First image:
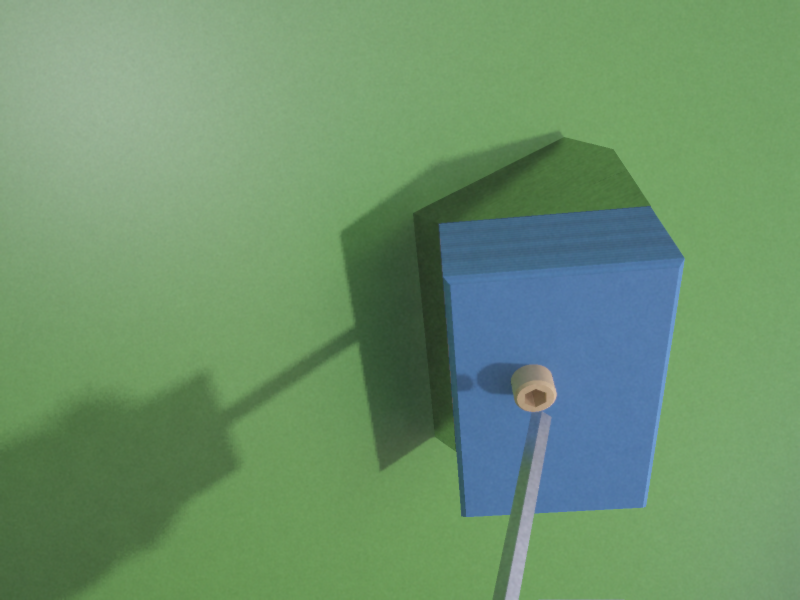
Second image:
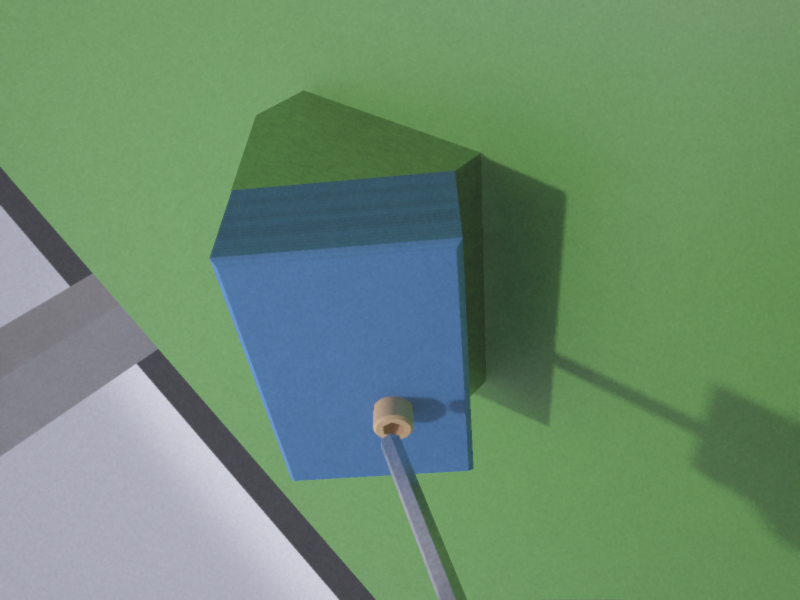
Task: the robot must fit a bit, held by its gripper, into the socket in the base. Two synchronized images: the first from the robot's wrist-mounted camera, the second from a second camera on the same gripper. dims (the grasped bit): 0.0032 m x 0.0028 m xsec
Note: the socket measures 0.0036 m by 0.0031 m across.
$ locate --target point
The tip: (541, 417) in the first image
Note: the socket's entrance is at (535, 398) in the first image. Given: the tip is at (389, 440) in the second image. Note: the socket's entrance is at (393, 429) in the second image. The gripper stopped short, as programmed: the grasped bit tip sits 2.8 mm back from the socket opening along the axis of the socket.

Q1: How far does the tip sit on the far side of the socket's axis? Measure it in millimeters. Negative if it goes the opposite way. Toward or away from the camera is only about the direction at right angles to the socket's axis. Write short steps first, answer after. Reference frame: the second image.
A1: The second image: tip at (389, 440), socket at (393, 429)
The first image: tip at (541, 417), socket at (535, 398)
Let g be the gap along the axis, d the offset away from the second image's camera, and s the offset to the right in the second image
s ≈ -0.5 mm
In the second image it looks 1.6 mm out along the axis: 0.8 g + 0.6 d = 1.6
In the first image it looks 2.8 mm out along the axis: 0.68 g - 0.7 d - 0.21 s = 2.8
Solving: g = 2.8 mm, d = -1.1 mm
So: -1.1
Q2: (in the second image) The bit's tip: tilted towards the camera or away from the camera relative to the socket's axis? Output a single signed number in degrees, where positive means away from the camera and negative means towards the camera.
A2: 9
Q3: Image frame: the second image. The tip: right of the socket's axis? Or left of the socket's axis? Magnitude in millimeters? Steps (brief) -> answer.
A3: Tip at (389, 440), socket at (393, 429)
Gap along the axis ≈ 2.8 mm
Pushed straight in, it lands at (390, 425)
Its miss has a component of 3.3 px left
Scale that way ≈ 6.67 px/mm
Offset = 3.3 / 6.67 = 0.5 mm
So: left, 0.5 mm
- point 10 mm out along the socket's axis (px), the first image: (547, 449)
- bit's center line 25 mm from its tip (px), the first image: (508, 583)
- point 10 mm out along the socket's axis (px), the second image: (392, 488)
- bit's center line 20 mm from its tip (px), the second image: (434, 553)
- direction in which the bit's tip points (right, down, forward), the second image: [-0.29, -0.53, 0.80]
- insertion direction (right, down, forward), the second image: [0.00, -0.67, 0.74]
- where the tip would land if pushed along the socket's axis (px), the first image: (538, 403)
